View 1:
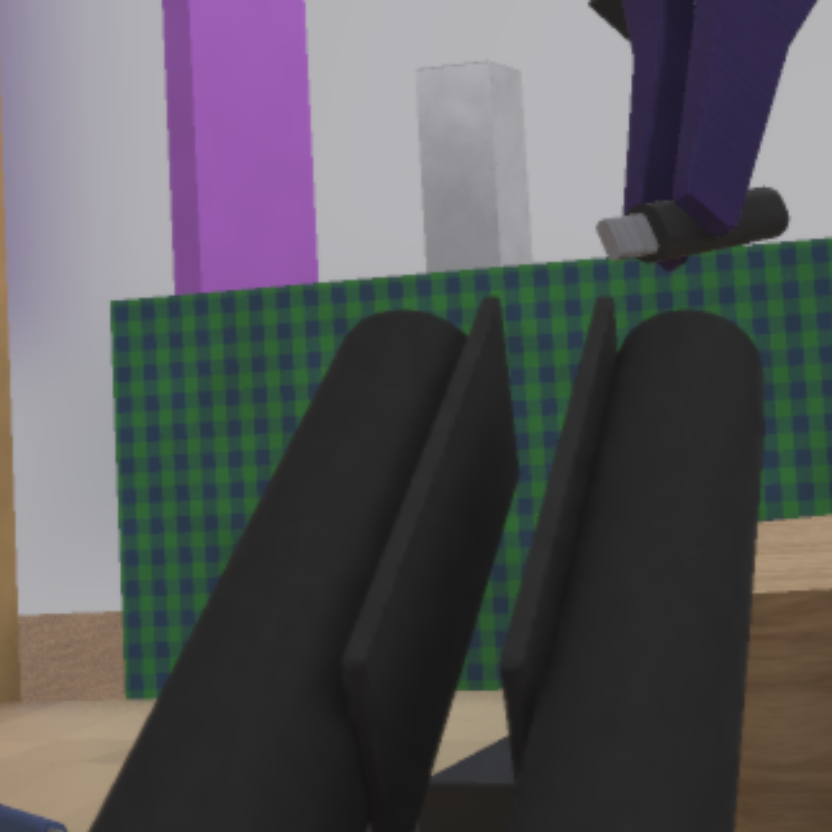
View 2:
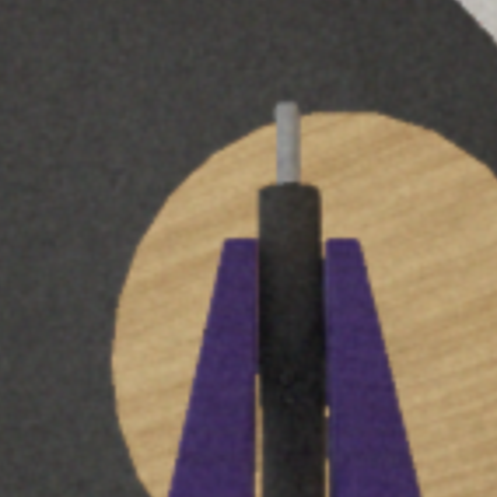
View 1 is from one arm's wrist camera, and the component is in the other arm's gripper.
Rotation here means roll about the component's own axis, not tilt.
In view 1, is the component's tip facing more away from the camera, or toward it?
Toward

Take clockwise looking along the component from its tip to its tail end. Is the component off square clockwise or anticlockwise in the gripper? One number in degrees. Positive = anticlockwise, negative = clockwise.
-6
